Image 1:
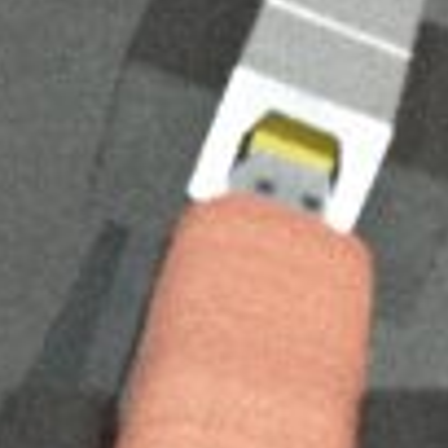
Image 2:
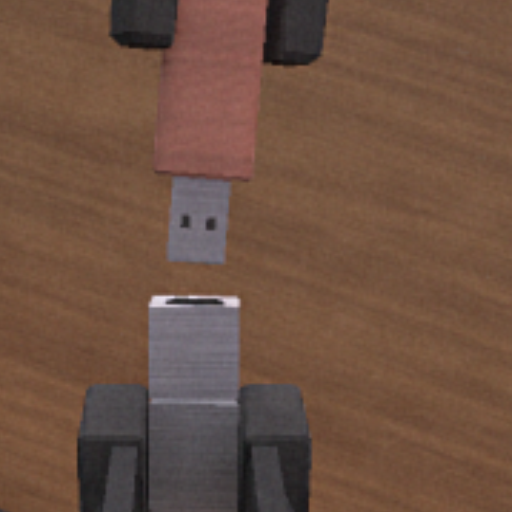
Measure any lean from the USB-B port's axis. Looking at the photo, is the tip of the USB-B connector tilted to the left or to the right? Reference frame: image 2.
To the left.
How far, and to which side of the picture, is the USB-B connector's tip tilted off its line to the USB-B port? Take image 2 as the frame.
4° to the left
